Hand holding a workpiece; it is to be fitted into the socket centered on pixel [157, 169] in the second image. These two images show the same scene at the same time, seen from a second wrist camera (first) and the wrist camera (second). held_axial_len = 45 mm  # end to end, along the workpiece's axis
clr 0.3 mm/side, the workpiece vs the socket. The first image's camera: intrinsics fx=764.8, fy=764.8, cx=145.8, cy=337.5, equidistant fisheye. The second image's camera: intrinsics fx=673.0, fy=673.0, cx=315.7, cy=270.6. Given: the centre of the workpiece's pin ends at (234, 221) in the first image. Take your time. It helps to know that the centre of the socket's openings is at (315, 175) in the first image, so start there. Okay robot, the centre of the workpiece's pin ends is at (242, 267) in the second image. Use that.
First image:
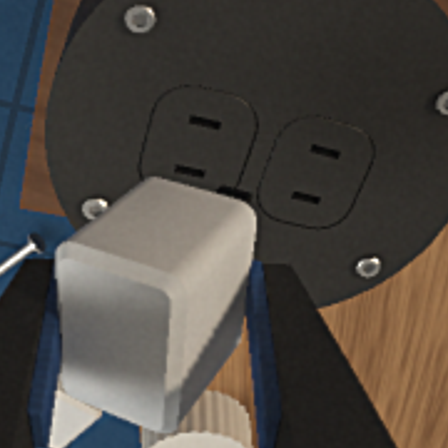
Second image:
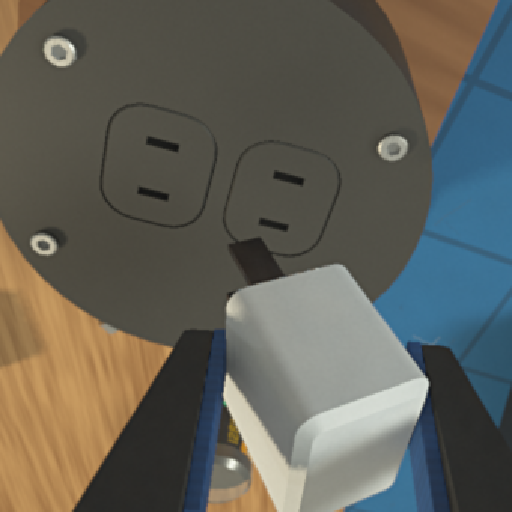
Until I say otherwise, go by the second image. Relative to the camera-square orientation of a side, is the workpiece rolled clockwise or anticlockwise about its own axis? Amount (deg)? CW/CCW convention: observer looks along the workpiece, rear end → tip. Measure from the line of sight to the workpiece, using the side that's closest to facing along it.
clockwise, 23°

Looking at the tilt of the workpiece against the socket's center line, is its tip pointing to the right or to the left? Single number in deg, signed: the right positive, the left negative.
-28

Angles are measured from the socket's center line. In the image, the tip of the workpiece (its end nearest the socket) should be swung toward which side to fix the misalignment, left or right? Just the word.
right

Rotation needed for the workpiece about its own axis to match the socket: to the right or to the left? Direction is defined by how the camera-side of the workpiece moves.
right

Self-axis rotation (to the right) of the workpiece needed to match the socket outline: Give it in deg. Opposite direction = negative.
12

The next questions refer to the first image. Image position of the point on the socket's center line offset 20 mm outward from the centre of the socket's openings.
(330, 226)

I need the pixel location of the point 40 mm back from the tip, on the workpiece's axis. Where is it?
(130, 329)

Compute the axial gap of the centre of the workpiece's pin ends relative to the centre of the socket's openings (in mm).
26.2 mm

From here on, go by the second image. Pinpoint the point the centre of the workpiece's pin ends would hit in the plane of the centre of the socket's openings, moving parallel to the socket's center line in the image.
(252, 195)

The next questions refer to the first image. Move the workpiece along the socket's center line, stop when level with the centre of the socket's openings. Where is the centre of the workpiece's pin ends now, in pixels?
(226, 153)
